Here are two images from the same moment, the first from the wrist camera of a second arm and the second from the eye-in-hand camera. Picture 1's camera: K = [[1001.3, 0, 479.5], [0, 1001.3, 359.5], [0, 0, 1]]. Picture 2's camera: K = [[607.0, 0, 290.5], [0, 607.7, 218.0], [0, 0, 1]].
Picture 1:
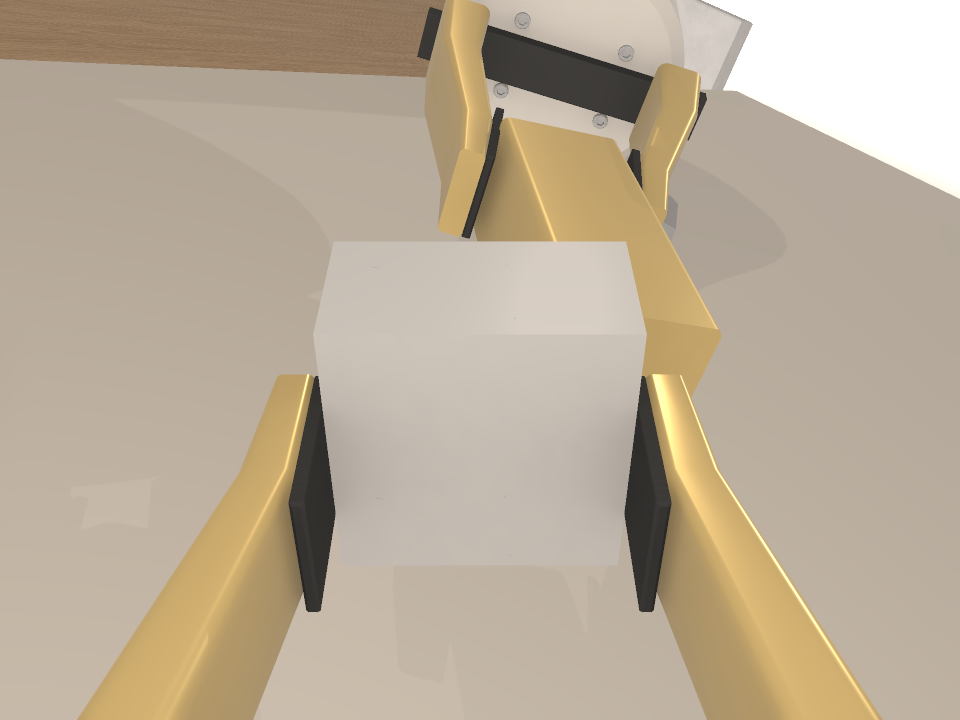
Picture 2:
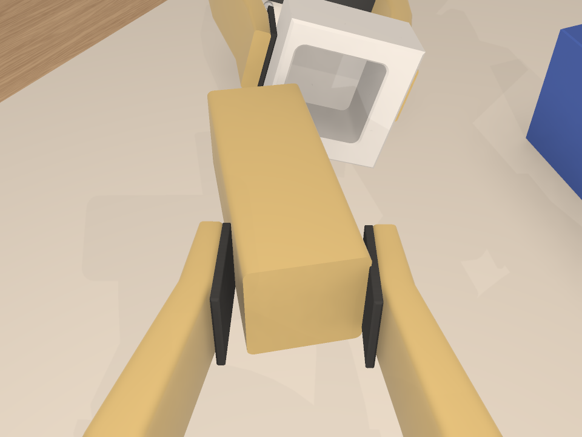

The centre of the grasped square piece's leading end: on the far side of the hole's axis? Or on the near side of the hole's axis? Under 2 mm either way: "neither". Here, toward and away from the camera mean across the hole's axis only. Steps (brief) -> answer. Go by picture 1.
Picture 1: leading end at [621, 383], hole at [496, 355]
Picture 2: leading end at [254, 126], hole at [329, 98]
Let g be the gap along the axis, d the offset away from picture 1's camera, and s the offset to the right in picture 1
s ≈ 22.5 mm
In picture 1 it looks -5.9 mm out along the axis: 0.61 g - 0.79 d + 0.08 s = -5.9
In picture 2 it looks 2.6 mm out along the axis: 0.49 g + 0.68 d - 0.54 s = 2.6
Solving: g = 8.0 mm, d = 15.9 mm
Answer: Far side
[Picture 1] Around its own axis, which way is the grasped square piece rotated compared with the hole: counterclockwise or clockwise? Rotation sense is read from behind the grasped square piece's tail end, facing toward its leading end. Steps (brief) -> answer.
Across its leading end, its midline runs from [546, 372] to [693, 393]
Matched to the hole, that would run from [542, 389] to [699, 376]
So it's rolled about 16° counterclockwise
Answer: Counterclockwise
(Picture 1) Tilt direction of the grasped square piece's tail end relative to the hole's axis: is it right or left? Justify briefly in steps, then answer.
Leading end at [621, 383]
50 mm back along its center line: [569, 249]
If it were straight, that would be at [597, 248]
The difference has a component of 28.5 px left
At about 4.31 px/mm, that's 28.5 / 4.31 = 6.6 mm
Its tail end leans asin(6.6 / 50) = 8° that way, so its leading end points right
Answer: Left
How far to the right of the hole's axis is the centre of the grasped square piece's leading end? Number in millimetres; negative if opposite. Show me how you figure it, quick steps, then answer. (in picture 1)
Leading end at [621, 383], hole at [496, 355]
Gap along the axis ≈ 7.9 mm
Pushed straight in, it lands at [626, 409]
Its miss has a component of 123.0 px right
Scale that way ≈ 5.46 px/mm
Offset = 123.0 / 5.46 = 22.5 mm
Answer: 22.5
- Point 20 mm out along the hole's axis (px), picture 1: [495, 293]
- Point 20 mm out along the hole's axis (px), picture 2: [336, 127]
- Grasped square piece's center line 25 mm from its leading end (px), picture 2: [267, 169]
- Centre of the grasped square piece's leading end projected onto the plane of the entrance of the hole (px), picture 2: [254, 115]
